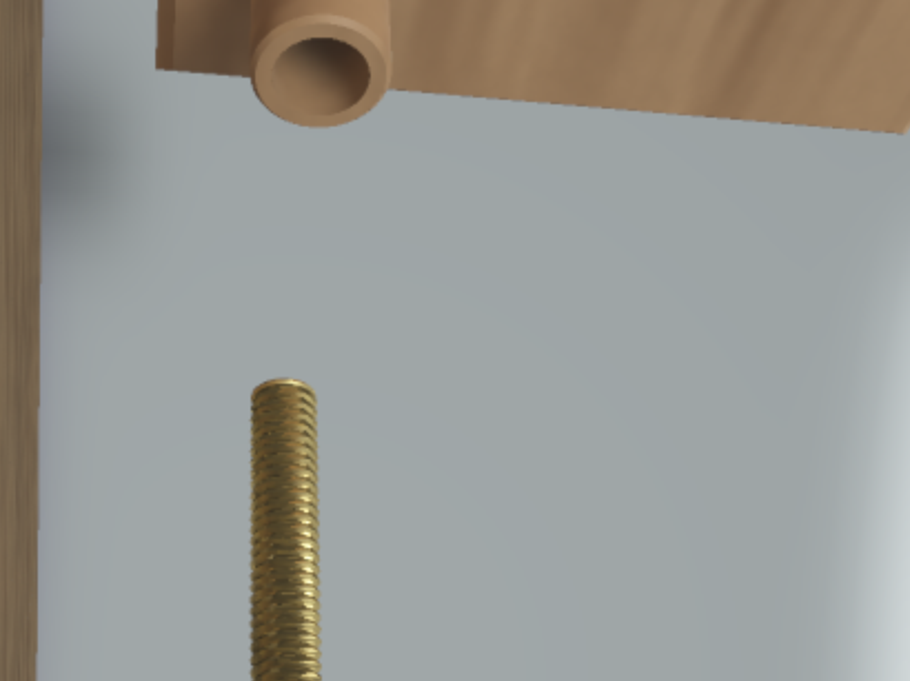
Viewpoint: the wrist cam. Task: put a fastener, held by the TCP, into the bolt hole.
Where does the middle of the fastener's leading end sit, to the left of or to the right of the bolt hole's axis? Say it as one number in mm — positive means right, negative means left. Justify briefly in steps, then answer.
Tip at (283, 394), bolt hole at (320, 77)
Gap along the axis ≈ 7.7 mm
Pushed straight in, it lands at (283, 323)
Its miss has a component of 38.3 px left
Scale that way ≈ 12.27 px/mm
Offset = 38.3 / 12.27 = 3.1 mm
So: -3.1

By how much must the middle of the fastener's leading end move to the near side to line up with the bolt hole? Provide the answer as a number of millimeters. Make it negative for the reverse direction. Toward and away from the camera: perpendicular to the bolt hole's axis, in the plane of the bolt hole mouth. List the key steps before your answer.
Tip at (283, 394), bolt hole at (320, 77)
Gap along the axis ≈ 7.7 mm
Pushed straight in, it lands at (283, 323)
Its miss has a component of 242.3 px to the far side
Scale that way ≈ 8.62 px/mm
Offset = 242.3 / 8.62 = 28.1 mm
So: 28.1

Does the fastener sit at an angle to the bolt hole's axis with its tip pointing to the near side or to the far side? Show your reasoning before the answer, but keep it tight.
Tip at (283, 394)
20 mm back along its center line: (285, 600)
If it were straight, that would be at (283, 596)
The difference has a component of 4.4 px to the far side
At about 5.42 px/mm, that's 4.4 / 5.42 = 0.8 mm
Its back end leans asin(0.8 / 20) = 2° that way, so its tip points to the near side
So: near side

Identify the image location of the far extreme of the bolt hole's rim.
(320, 115)

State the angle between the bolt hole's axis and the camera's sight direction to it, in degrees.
43

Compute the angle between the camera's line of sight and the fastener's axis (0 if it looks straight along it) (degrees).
57
